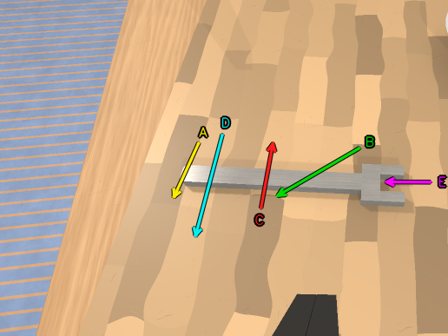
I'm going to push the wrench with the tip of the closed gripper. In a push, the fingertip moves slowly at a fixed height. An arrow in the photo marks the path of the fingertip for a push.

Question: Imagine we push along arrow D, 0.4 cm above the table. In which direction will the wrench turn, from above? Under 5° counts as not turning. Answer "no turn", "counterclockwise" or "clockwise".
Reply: counterclockwise

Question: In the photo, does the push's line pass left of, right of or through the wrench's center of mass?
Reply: Left of it

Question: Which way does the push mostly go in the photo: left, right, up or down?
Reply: down

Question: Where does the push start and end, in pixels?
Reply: From [222, 134] to [195, 235]
